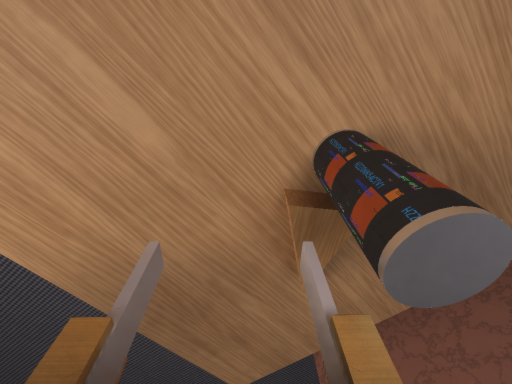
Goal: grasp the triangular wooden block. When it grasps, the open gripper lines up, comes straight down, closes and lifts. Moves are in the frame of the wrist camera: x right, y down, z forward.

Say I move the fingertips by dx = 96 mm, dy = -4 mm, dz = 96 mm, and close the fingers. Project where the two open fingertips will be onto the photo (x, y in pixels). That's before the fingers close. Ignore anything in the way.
[293, 226] and [378, 226]

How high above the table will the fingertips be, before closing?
7 mm

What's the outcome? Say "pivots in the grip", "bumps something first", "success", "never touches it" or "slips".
bumps something first

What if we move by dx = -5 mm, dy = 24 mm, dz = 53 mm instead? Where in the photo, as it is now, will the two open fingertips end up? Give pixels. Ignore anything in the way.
[179, 266] and [283, 266]

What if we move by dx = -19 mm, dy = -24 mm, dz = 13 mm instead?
[141, 213] and [270, 214]
